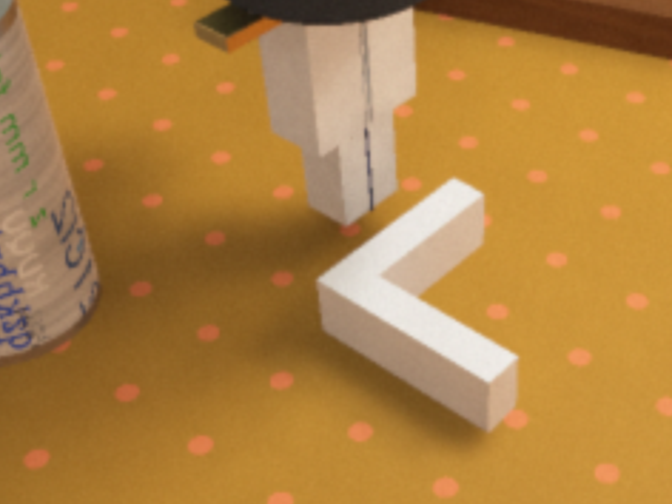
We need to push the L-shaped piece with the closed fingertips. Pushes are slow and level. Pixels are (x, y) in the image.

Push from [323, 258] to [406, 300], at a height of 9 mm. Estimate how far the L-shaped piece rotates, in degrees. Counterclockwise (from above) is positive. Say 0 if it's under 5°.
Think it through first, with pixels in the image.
In the image, it goes mostly right.
The center of mass is at [416, 300]. Projected to the push's height, it's at [416, 306].
The push's line passes through the center of mass.
Pushing right, through the center of mass, slides it with almost no turn.
Answer: 0
